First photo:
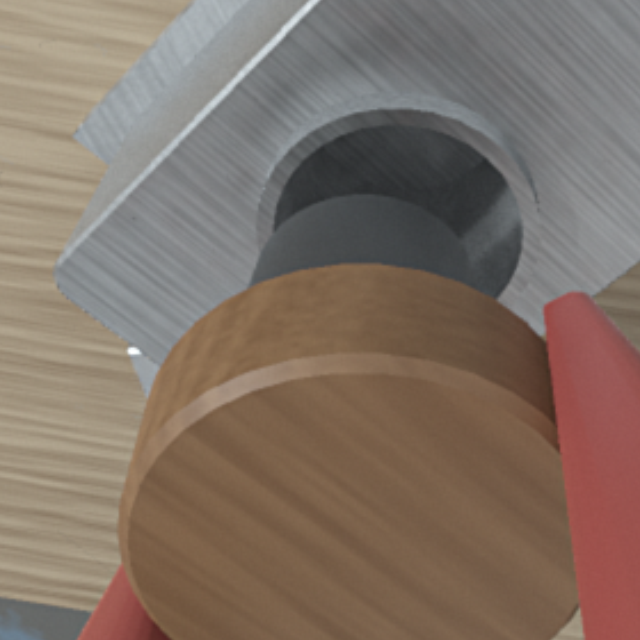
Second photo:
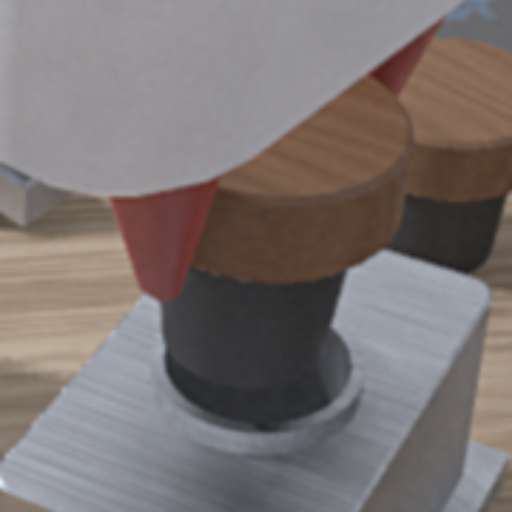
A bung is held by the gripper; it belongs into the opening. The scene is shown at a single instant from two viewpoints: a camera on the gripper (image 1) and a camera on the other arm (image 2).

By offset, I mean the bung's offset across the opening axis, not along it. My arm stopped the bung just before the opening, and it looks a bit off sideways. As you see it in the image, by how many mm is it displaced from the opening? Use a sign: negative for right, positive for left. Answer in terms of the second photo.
+2 mm
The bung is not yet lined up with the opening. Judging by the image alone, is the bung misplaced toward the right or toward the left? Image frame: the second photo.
Toward the left
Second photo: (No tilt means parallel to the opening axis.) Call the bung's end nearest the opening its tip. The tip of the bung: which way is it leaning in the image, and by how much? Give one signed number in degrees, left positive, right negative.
3°
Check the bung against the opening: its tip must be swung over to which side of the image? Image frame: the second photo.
Right
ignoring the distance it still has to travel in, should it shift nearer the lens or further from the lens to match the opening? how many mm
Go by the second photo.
further from the lens, 3 mm
